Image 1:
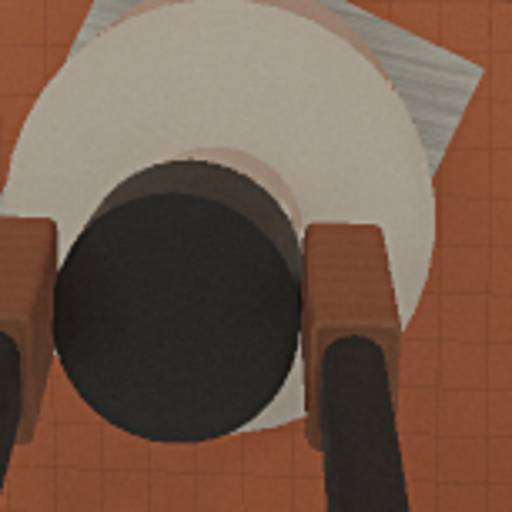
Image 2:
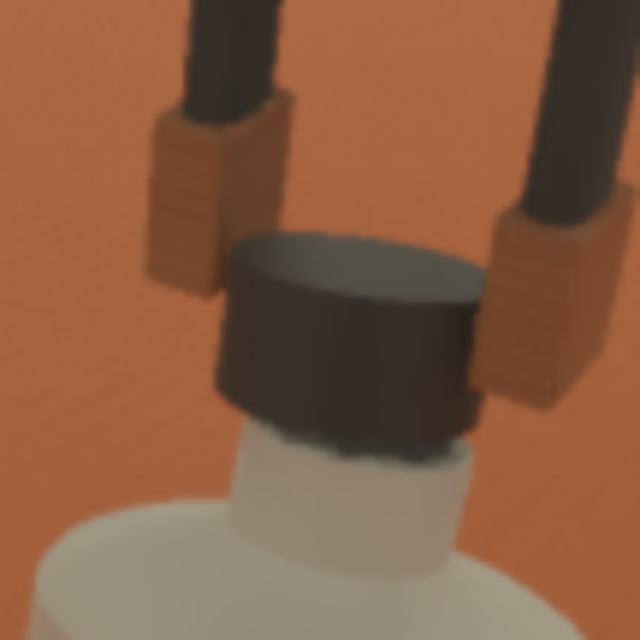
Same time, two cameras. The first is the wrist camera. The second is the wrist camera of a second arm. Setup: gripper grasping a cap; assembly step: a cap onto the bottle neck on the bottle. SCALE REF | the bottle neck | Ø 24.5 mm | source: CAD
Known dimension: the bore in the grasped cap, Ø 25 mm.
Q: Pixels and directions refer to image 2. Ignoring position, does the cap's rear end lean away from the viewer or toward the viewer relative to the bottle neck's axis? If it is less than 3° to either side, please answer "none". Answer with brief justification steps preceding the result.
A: If it were straight, the cap would be seen about 74° from end-on
It's seen about 74° from end-on
Its rear end leans 74 - 74 = 0°
Final answer: none

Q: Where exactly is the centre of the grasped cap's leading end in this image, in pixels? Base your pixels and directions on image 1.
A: (190, 272)

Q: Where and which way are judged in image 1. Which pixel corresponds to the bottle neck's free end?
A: (209, 263)

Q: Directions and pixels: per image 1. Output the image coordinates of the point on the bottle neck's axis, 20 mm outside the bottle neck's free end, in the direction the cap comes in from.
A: (198, 319)

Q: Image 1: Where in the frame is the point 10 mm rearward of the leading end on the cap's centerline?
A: (180, 302)

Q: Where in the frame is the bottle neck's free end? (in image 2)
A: (361, 427)

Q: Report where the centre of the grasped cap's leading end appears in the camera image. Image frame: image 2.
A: (345, 401)

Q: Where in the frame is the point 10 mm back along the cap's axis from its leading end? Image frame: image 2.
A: (359, 311)

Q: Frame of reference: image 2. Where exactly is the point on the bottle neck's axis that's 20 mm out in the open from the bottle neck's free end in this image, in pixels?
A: (401, 245)

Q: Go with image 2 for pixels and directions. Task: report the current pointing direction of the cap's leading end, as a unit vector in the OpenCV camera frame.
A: [-0.10, 0.94, 0.34]

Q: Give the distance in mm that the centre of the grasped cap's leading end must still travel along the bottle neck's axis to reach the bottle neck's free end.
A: 2.3 mm

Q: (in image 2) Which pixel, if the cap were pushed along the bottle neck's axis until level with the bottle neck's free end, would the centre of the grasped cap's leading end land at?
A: (340, 422)

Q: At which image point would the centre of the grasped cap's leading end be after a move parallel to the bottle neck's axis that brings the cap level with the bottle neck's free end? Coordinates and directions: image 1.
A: (191, 266)

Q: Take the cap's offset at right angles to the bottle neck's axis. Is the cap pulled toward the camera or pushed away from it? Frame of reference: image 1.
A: pushed
